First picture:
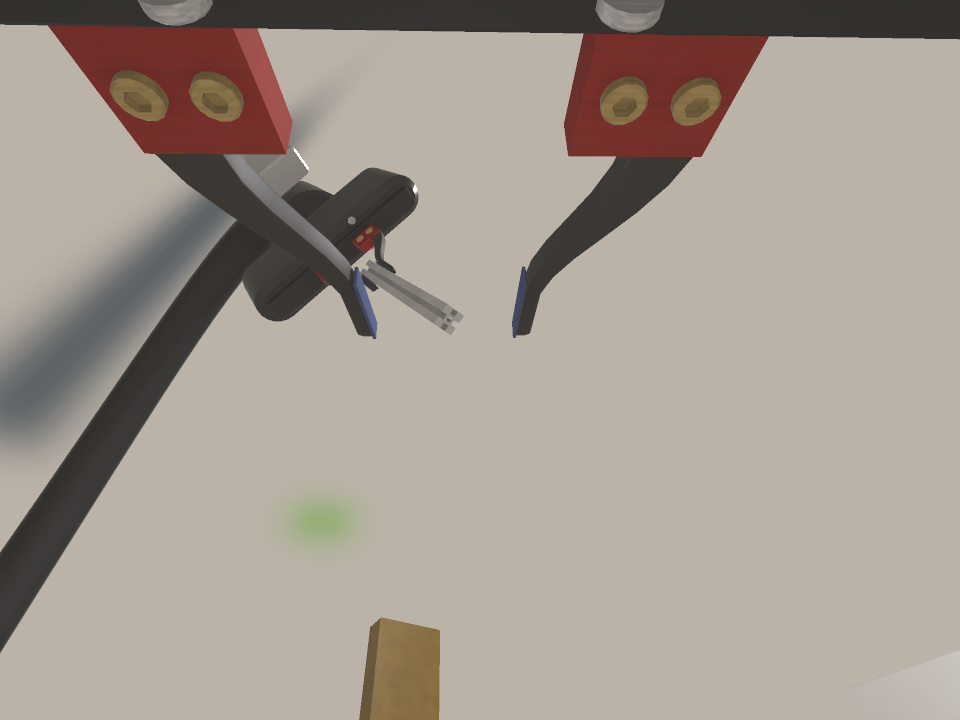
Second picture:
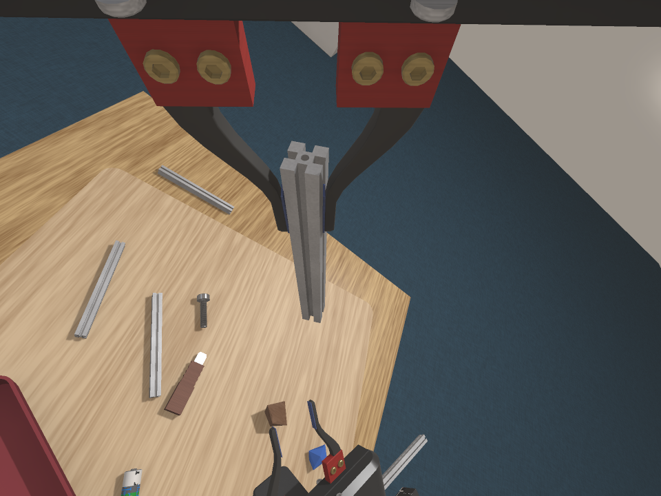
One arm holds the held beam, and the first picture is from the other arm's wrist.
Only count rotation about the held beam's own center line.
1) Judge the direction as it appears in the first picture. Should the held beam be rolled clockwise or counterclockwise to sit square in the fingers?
clockwise

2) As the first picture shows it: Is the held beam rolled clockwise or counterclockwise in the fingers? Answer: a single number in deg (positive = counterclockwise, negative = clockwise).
+15

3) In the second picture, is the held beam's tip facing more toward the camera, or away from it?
away

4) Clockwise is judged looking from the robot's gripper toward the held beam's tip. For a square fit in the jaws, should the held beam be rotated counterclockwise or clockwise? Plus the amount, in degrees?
15° counterclockwise
